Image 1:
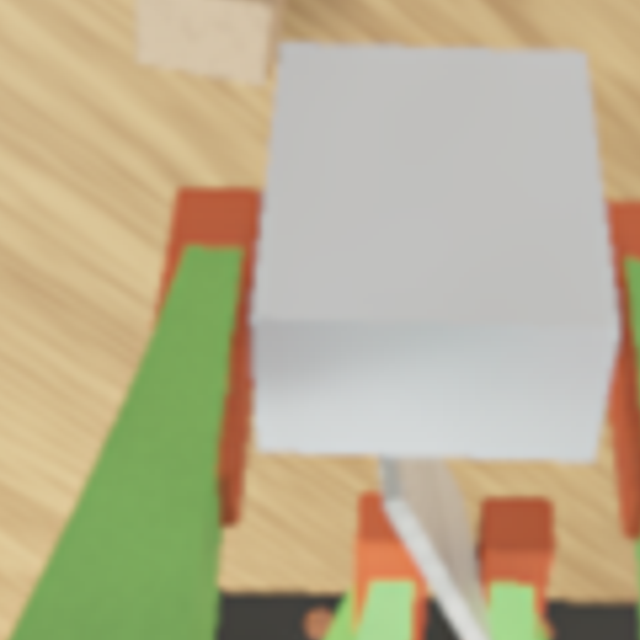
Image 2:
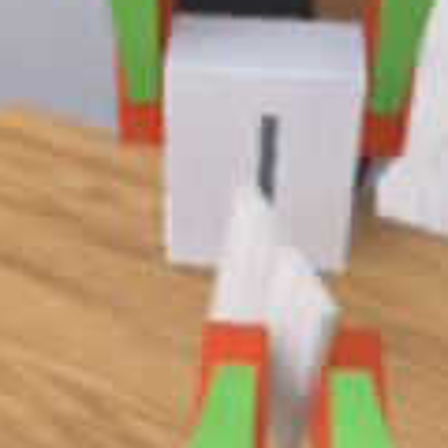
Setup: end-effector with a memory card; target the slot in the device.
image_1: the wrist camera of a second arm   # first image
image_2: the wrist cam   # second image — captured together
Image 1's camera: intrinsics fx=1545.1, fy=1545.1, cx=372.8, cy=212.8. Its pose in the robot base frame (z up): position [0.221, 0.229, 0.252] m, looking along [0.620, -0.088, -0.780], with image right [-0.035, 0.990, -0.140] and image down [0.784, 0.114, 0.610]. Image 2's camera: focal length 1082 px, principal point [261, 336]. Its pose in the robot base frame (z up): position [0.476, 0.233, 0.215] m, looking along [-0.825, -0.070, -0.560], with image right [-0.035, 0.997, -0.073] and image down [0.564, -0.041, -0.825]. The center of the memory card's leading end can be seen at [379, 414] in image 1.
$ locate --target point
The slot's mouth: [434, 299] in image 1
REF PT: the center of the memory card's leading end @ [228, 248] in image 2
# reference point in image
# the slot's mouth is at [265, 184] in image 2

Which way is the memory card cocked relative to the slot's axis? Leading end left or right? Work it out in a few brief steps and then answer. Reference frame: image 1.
Leading end at [379, 414]
30 mm back along its center line: [465, 568]
If it were straight, that would be at [373, 571]
The difference has a component of 91.8 px right
At about 8.4 px/mm, that's 91.8 / 8.4 = 10.9 mm
Its rear end leans asin(10.9 / 30) = 21° that way, so its leading end points left
So: left
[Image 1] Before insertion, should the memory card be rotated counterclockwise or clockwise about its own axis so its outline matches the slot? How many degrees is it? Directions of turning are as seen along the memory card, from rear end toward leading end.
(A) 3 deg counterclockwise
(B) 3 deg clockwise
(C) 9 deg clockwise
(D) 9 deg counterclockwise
D
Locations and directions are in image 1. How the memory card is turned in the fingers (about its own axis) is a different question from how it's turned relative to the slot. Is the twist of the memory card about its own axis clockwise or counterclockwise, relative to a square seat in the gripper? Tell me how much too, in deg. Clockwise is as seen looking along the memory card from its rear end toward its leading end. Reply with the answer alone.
8 deg clockwise
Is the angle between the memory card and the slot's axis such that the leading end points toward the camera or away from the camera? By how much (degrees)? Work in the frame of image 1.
0 deg
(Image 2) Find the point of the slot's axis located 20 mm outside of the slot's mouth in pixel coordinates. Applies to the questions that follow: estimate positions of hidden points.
[262, 258]
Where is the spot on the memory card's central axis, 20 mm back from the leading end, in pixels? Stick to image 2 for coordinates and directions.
[276, 331]
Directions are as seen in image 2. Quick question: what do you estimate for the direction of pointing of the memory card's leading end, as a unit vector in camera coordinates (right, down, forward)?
[-0.34, -0.61, 0.72]
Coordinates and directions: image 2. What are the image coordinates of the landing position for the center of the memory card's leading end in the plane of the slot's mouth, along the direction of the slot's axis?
[234, 182]
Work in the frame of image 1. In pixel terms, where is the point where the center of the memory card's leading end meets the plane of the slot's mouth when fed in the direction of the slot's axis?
[383, 298]
